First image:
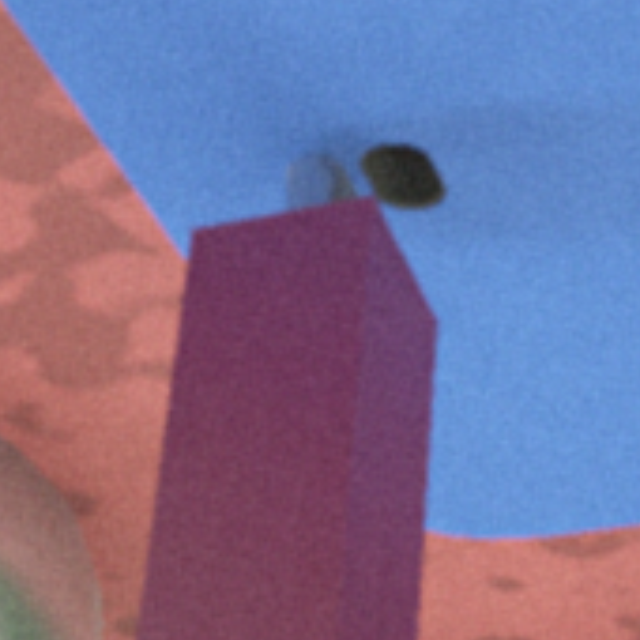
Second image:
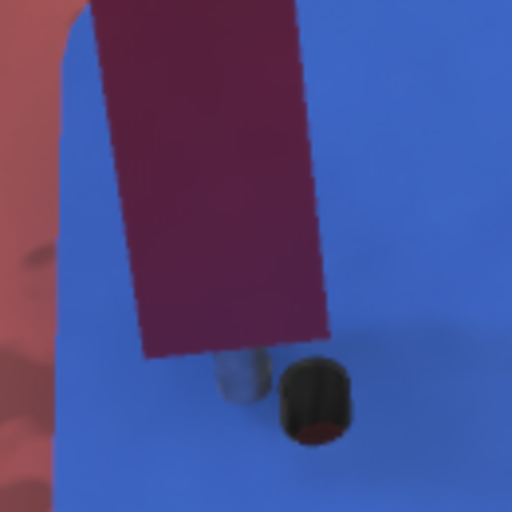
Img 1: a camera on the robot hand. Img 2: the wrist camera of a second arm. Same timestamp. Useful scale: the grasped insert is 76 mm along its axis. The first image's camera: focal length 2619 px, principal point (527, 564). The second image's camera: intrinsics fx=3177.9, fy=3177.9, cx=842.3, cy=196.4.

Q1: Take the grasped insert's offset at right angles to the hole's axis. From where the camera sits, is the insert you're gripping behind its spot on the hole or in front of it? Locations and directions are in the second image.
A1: Behind
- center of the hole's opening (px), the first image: (403, 177)
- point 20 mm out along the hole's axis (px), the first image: (397, 479)
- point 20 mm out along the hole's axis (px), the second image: (287, 173)
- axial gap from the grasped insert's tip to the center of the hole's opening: 1.1 mm
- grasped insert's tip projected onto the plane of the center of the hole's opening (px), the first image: (326, 171)
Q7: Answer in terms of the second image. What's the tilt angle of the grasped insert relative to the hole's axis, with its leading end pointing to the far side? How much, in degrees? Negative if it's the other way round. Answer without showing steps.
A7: -8
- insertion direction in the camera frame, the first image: [0.00, -0.90, 0.44]
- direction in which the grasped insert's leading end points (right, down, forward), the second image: [-0.02, 0.78, 0.62]
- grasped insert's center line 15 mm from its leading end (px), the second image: (219, 179)
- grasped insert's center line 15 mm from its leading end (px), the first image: (306, 391)
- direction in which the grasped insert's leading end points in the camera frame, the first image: [0.03, -0.83, 0.56]
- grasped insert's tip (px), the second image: (244, 373)
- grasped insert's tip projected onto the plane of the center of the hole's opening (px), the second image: (245, 384)
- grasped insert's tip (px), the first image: (326, 187)
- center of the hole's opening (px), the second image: (315, 401)
